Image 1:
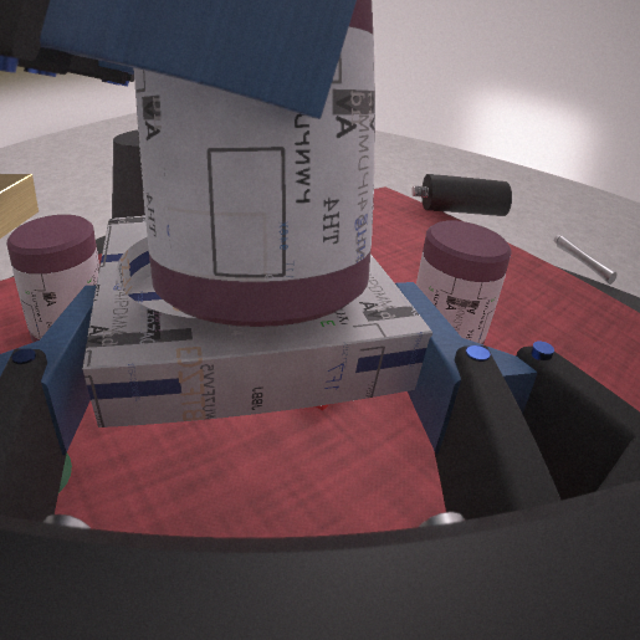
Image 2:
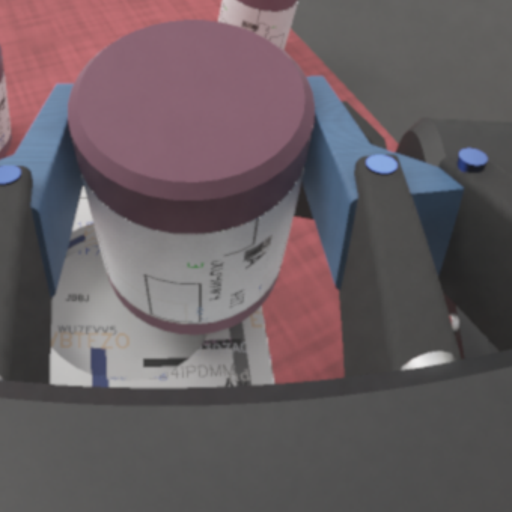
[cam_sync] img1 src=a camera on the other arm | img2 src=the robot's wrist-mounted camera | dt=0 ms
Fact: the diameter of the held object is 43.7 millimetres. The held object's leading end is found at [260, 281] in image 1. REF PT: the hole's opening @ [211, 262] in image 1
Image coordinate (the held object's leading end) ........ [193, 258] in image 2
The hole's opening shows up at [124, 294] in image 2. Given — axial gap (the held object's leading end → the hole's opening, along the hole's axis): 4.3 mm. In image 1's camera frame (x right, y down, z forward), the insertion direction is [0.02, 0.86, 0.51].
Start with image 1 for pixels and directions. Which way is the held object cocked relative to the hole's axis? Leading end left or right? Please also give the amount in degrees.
Right, 2.0 degrees

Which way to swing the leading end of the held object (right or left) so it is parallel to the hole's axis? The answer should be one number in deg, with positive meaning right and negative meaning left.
-2.0

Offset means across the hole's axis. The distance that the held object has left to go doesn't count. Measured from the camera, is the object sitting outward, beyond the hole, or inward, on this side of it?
Inward

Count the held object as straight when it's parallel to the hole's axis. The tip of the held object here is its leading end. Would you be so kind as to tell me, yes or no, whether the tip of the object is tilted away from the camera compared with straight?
No

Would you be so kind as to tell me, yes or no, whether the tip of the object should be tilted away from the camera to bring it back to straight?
Yes
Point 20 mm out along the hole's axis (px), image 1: [209, 182]
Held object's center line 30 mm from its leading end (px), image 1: [256, 132]
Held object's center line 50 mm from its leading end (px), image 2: [191, 126]
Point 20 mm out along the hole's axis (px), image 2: [130, 254]
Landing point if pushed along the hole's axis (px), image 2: [190, 266]
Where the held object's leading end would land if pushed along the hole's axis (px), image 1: [259, 299]

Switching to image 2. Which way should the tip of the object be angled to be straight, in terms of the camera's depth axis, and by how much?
Toward the camera, 3.1°

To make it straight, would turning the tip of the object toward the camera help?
Yes

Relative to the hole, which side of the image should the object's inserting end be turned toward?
Left

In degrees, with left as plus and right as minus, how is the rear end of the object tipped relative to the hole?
+8.9°
